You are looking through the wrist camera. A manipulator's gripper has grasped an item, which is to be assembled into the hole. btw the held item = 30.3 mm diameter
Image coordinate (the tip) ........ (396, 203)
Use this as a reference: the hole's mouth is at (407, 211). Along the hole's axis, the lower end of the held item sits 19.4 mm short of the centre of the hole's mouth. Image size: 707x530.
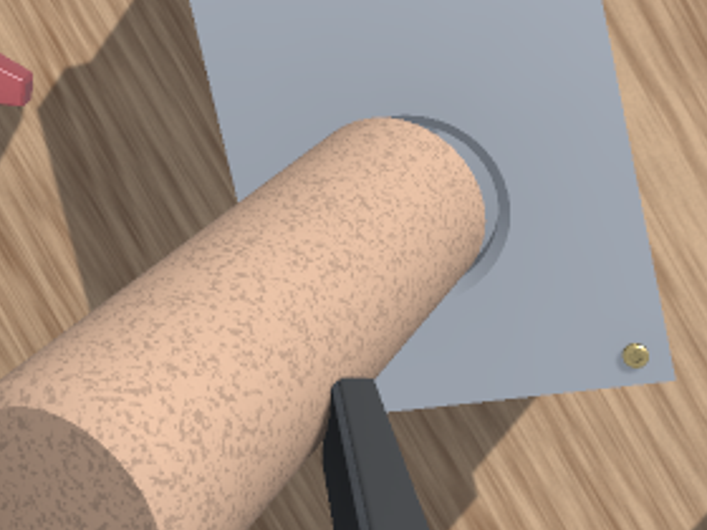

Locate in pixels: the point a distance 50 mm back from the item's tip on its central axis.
(250, 339)
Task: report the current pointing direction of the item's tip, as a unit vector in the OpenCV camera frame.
[0.55, -0.32, 0.77]
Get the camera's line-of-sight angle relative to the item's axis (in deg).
31°
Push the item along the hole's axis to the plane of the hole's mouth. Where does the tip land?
(406, 175)
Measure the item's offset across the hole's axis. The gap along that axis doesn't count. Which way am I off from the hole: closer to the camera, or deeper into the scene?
Closer to the camera.
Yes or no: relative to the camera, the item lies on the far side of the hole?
No
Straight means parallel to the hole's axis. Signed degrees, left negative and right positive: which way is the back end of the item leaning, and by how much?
-13°
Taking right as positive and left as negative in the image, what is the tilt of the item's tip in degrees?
13°
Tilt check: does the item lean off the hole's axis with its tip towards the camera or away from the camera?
Towards
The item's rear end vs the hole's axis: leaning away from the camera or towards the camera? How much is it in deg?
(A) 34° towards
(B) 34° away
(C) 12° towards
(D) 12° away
D
